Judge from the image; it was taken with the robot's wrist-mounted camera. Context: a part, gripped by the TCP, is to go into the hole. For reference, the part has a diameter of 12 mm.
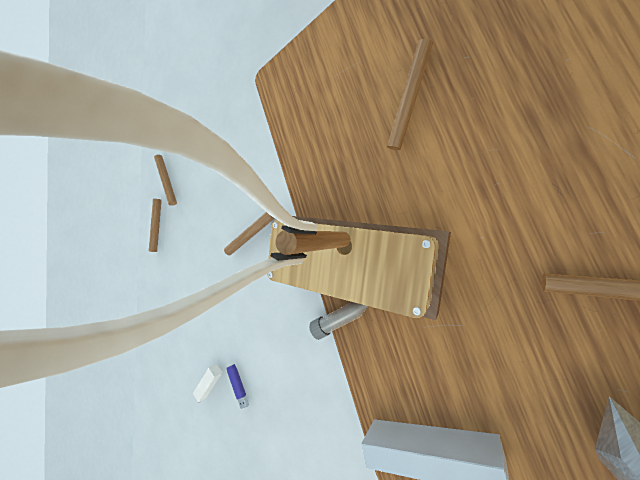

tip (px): (342, 239)
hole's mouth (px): (344, 246)
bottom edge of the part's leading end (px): (343, 247)
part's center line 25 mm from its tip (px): (330, 239)
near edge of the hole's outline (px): (352, 246)
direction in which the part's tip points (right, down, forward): [0.43, -0.03, 0.90]
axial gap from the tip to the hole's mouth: 4.3 mm
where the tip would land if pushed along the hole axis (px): (345, 239)

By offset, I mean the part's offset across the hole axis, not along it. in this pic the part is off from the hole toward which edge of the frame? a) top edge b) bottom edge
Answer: a

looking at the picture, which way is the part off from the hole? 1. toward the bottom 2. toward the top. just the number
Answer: 2

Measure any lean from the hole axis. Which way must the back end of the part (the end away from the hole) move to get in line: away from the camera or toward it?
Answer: Away from the camera
